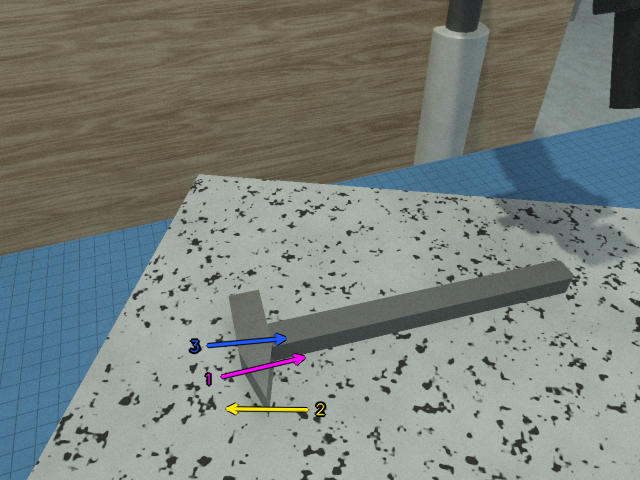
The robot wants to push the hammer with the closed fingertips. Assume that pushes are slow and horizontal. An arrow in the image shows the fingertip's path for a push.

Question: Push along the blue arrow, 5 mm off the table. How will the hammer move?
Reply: It slides along with almost no turn.
